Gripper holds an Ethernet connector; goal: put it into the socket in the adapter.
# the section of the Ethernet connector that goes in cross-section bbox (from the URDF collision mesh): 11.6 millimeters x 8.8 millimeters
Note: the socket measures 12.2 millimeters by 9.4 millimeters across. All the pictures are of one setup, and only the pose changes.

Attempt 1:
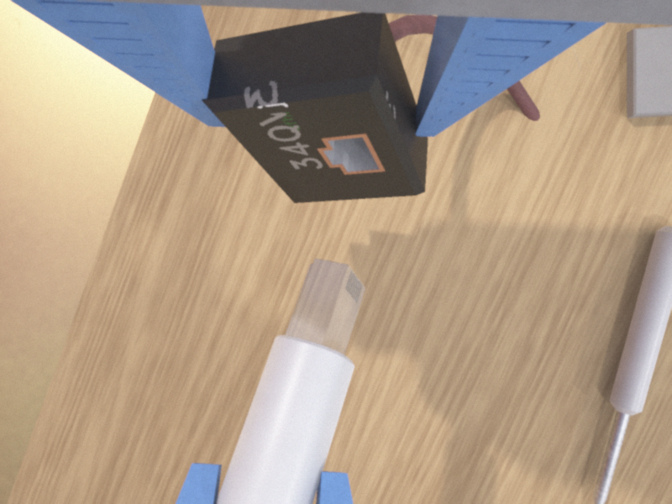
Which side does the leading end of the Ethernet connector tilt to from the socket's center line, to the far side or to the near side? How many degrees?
2° to the near side
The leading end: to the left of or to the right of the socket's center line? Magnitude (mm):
0.0 mm
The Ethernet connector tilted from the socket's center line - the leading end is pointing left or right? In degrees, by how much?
11° right
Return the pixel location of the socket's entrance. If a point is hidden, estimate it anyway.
[354, 155]

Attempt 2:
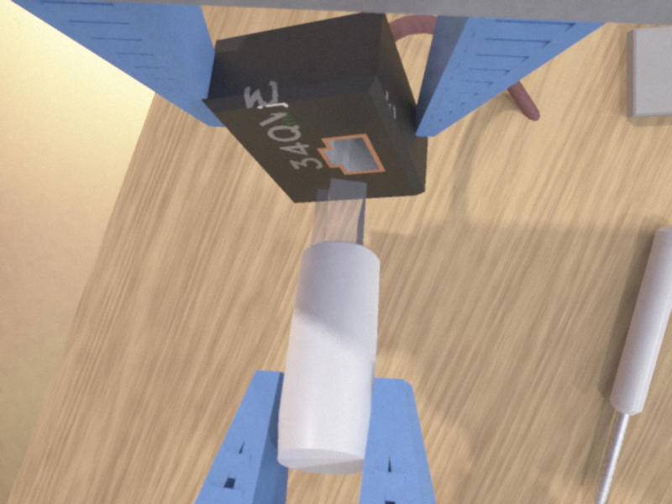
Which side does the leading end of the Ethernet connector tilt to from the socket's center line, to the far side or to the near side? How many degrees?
14° to the far side
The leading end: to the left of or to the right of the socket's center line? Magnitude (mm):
0.9 mm left
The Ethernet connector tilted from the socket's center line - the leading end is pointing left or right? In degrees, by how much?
1° left
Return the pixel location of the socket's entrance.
[354, 155]

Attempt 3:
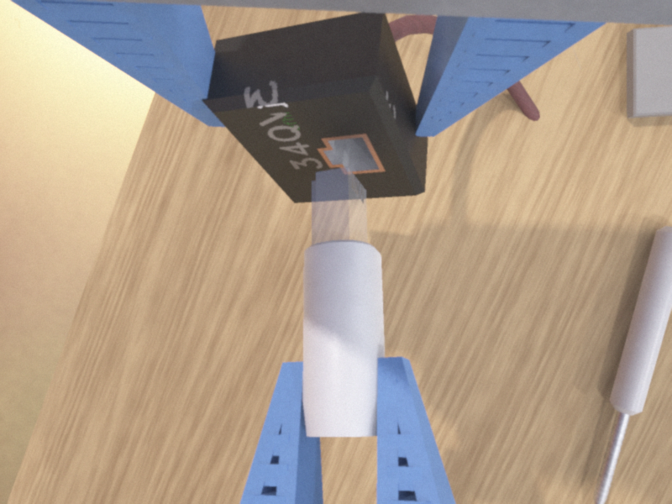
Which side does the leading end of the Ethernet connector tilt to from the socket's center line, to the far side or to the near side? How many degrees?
3° to the near side
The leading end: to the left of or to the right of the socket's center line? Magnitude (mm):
2.0 mm left
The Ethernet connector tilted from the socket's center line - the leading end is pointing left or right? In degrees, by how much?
7° left
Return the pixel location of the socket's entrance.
[354, 155]

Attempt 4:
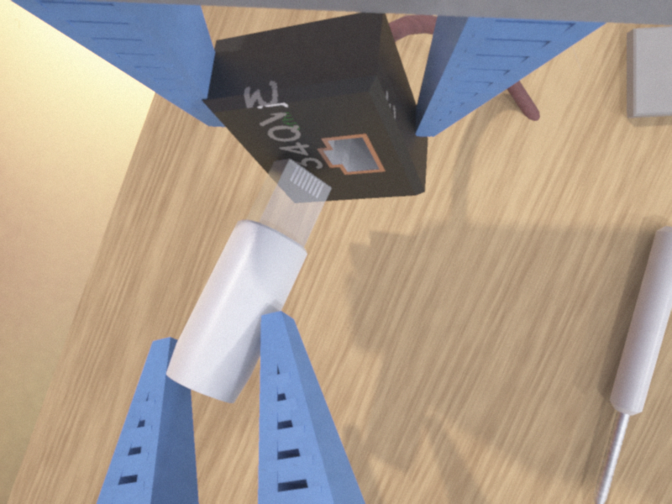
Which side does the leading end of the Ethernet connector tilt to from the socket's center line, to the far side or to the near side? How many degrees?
9° to the near side
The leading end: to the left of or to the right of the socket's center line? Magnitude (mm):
10.0 mm left
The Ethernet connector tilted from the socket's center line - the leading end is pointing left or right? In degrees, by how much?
17° right
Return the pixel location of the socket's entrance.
[354, 155]

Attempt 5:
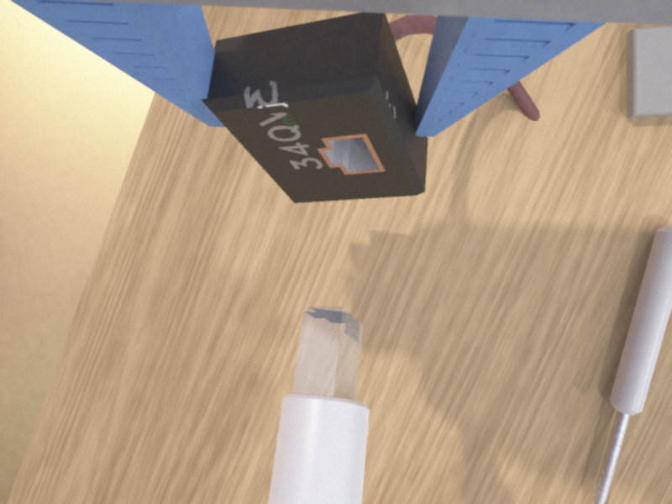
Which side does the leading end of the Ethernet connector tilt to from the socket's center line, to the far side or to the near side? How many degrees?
0°
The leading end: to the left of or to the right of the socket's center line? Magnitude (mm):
0.0 mm
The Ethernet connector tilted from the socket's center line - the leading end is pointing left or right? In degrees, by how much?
0°
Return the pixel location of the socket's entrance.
[354, 155]
